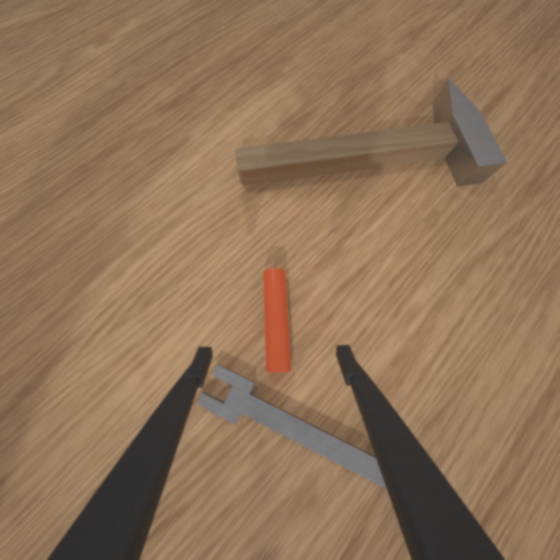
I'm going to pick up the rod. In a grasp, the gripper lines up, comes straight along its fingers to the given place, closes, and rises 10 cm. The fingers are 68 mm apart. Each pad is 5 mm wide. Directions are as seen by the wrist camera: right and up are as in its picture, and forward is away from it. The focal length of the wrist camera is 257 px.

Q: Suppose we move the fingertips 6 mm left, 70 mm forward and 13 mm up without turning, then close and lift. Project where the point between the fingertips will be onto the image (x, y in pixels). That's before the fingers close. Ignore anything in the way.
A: (269, 311)

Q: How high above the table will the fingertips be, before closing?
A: 18 mm

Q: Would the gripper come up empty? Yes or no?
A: Yes
